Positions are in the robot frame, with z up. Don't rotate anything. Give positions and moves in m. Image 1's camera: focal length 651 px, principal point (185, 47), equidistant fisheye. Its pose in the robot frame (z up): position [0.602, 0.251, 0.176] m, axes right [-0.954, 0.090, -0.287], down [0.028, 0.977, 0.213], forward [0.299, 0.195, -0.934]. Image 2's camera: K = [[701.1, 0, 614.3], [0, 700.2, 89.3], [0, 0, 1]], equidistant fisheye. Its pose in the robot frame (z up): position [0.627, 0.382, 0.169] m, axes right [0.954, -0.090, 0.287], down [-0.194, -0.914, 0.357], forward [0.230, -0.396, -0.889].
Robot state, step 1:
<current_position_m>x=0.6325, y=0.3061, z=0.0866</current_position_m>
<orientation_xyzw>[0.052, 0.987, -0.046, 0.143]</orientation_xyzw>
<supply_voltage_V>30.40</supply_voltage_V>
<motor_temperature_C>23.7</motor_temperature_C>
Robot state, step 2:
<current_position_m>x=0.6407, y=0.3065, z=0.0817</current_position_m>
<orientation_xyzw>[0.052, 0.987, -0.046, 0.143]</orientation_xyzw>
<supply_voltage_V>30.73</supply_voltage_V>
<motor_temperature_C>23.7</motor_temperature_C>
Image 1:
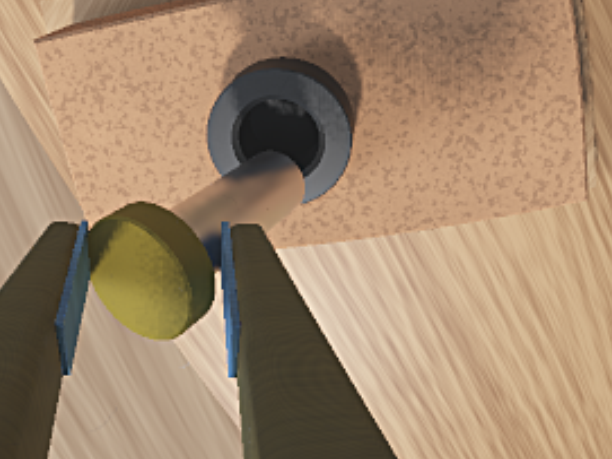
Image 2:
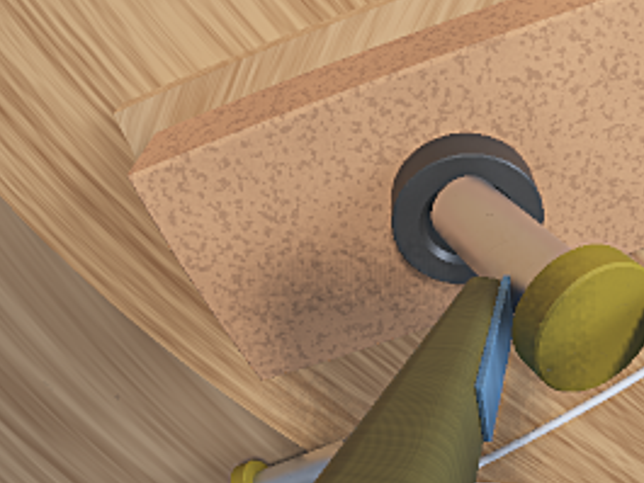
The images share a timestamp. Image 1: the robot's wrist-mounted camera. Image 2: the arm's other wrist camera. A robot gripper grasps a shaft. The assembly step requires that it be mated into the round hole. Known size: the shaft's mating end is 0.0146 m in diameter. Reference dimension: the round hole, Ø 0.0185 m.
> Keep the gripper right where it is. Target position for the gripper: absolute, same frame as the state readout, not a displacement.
x=0.6407, y=0.3065, z=0.0817

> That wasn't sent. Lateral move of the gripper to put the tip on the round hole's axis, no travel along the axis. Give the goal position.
x=0.6414, y=0.2991, z=0.0817

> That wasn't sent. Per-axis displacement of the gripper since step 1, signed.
x=0.0082, y=0.0004, z=-0.0049
